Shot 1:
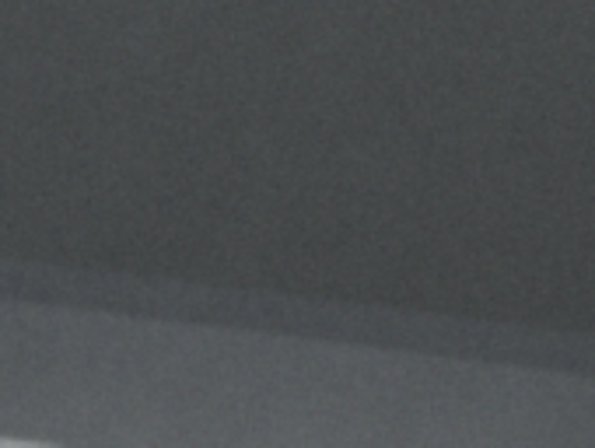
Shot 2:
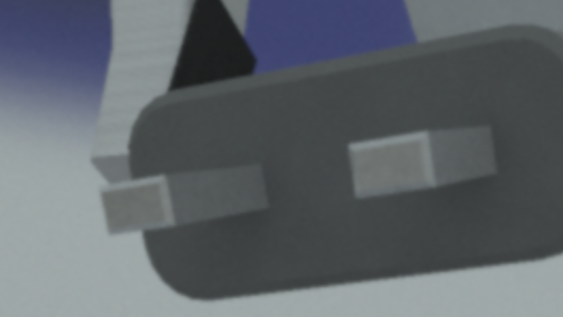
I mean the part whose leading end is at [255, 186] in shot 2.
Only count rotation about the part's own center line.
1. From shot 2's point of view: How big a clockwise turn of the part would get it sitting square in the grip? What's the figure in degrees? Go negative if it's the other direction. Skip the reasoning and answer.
4
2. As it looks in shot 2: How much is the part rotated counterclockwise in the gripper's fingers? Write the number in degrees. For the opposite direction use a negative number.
4
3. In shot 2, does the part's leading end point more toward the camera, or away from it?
Toward
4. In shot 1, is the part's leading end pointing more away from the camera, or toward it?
Away
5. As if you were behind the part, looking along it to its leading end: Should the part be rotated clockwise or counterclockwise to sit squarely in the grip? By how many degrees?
Counterclockwise, 4°
